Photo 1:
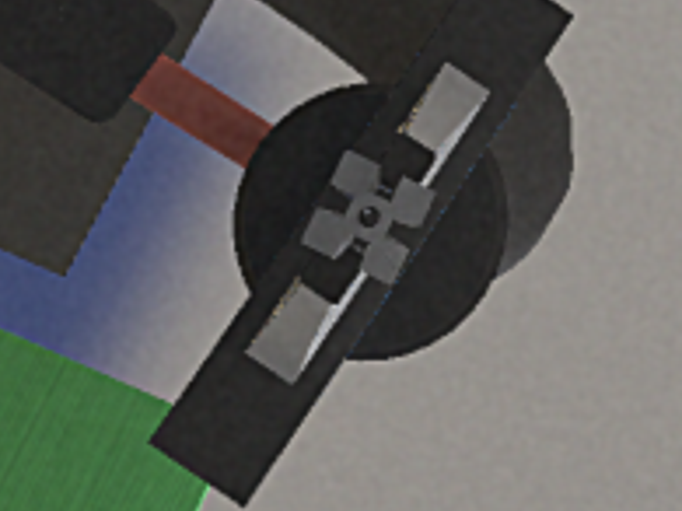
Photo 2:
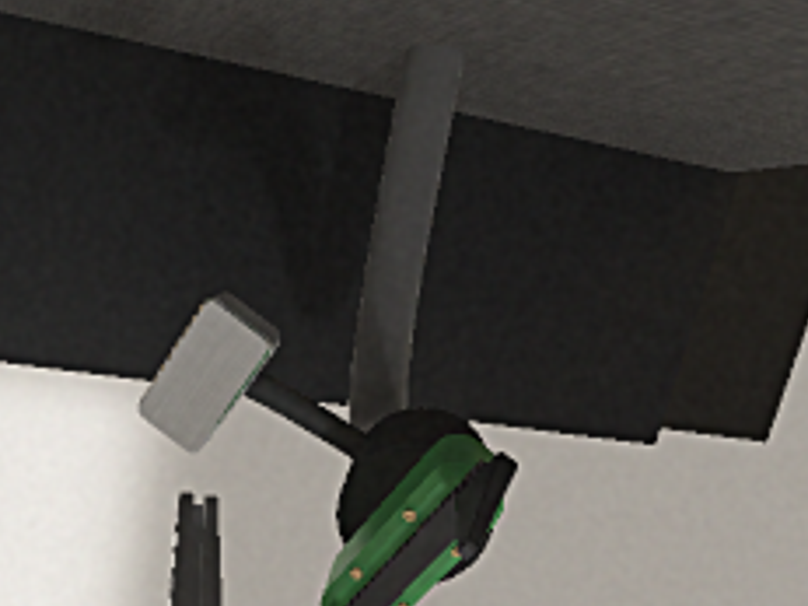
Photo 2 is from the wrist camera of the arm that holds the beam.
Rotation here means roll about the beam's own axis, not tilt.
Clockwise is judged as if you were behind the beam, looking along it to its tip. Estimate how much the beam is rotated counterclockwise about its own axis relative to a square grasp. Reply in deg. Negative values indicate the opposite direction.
-9

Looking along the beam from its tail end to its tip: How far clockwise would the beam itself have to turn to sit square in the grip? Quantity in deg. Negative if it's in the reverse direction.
-9

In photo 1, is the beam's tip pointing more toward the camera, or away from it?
Toward

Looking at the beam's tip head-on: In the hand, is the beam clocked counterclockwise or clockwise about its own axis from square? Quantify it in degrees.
Counterclockwise, 9°
